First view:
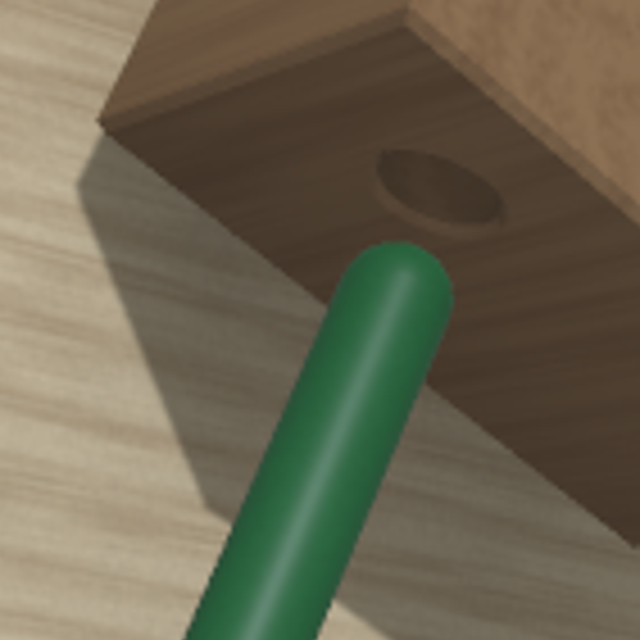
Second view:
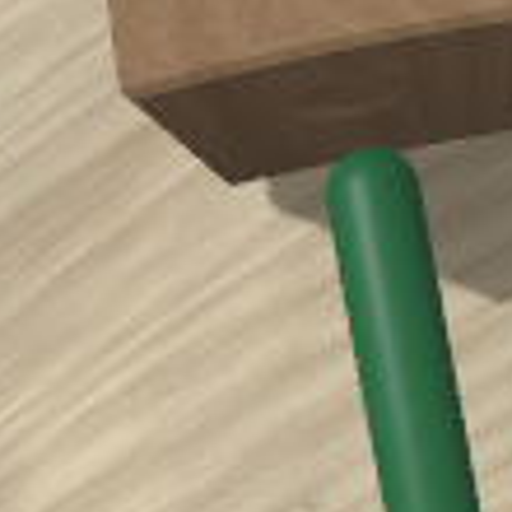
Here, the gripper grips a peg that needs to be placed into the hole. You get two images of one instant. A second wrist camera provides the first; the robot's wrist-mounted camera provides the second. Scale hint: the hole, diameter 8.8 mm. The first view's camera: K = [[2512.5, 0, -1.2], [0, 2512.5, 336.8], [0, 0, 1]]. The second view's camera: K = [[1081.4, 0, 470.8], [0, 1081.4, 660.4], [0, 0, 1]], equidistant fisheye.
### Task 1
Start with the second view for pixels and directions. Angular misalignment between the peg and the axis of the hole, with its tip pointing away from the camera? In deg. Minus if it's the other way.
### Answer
0
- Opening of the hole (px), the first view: (435, 195)
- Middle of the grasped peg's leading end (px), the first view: (414, 253)
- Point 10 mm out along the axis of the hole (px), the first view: (382, 317)
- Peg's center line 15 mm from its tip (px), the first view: (333, 442)
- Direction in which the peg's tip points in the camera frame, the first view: [0.41, -0.83, 0.38]
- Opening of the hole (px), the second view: (351, 98)
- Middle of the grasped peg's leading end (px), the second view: (364, 149)
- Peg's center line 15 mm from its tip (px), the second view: (398, 328)
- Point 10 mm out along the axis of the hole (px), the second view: (372, 213)
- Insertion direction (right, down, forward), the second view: [-0.18, -0.96, -0.23]
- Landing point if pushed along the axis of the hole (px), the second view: (355, 97)
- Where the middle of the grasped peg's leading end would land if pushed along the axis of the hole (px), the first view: (438, 197)
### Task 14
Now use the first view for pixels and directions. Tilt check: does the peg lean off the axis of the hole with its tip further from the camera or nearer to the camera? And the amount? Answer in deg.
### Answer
0°
